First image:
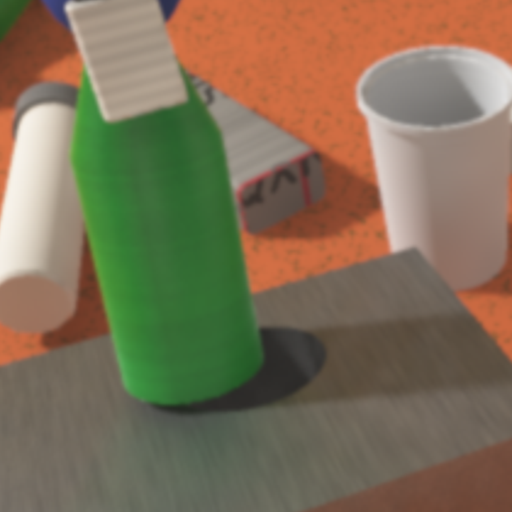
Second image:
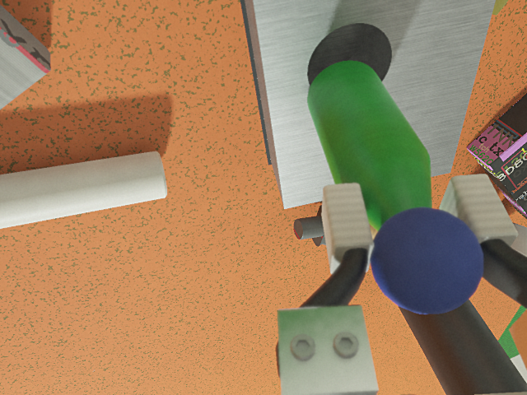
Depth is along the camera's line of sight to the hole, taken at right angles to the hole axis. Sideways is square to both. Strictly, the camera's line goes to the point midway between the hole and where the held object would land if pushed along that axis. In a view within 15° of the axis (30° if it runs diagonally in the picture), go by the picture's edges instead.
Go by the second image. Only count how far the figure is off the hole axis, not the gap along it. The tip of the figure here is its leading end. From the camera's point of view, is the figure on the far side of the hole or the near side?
The far side
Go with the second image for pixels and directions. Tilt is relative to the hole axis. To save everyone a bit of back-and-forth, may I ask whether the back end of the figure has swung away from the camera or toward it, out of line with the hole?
Toward
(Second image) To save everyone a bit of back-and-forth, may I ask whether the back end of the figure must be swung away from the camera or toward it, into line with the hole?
Away
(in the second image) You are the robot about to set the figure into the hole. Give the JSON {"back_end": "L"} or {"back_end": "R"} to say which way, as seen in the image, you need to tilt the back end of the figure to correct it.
{"back_end": "R"}
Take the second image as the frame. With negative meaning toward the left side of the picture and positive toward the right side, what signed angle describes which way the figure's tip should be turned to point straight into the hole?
-2°
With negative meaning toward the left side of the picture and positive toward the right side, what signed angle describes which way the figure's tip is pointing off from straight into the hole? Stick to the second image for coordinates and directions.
+2°
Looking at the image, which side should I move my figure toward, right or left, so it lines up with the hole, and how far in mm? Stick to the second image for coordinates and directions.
Right, 7.0 mm
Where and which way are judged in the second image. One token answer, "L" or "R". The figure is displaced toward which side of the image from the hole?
L
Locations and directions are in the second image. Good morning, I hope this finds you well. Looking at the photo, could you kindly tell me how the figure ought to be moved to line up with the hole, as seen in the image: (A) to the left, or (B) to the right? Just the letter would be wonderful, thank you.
B
